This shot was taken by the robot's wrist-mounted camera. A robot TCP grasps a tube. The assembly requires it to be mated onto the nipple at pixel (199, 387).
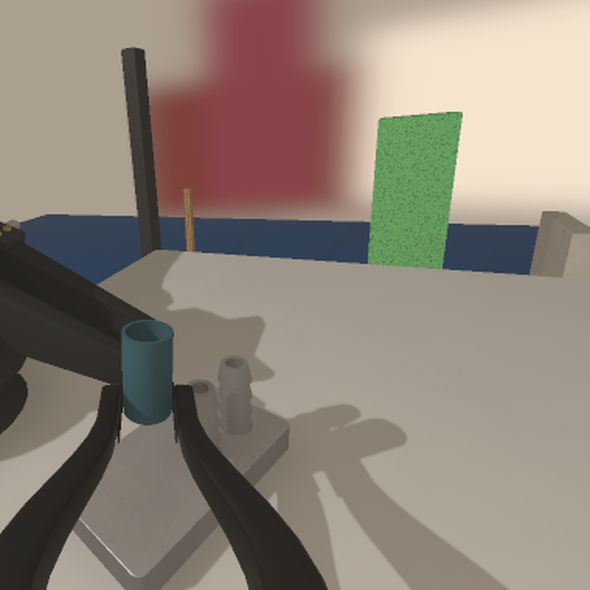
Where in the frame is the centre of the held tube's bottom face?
(147, 409)

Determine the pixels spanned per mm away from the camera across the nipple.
1.7

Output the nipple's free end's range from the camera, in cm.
15.9 cm

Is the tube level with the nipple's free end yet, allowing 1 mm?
Yes

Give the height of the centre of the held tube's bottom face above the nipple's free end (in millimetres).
1

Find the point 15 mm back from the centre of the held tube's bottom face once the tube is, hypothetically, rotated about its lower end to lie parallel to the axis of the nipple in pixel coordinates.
(143, 371)

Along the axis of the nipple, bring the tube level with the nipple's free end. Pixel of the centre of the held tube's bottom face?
(147, 411)

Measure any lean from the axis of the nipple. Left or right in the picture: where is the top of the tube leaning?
Right

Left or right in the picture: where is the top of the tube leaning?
Right

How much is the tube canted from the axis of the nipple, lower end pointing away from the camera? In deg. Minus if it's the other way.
0

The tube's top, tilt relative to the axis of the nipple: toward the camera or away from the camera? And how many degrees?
0°

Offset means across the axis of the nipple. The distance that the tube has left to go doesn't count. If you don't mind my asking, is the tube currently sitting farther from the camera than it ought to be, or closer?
closer

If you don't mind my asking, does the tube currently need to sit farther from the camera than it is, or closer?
farther

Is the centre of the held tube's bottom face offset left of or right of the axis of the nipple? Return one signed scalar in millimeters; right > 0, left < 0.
-19

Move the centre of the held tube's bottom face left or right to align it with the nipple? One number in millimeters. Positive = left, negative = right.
-19

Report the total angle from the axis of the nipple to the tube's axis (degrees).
5
